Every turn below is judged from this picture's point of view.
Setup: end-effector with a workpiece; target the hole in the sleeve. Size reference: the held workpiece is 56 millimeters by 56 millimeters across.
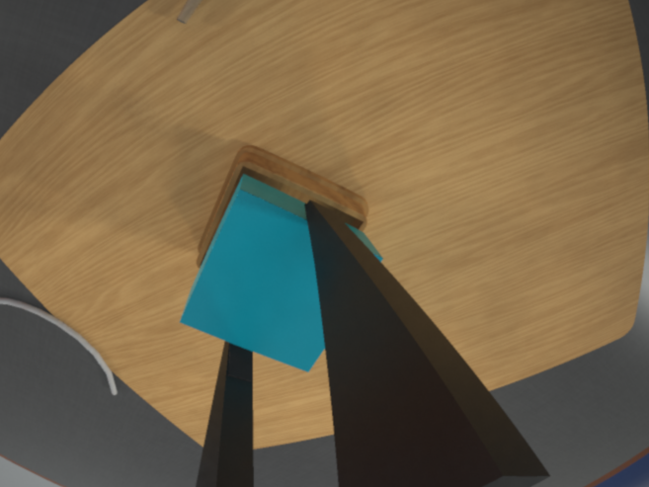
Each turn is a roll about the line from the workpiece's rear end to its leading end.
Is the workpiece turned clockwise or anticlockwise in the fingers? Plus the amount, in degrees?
anticlockwise, 3°
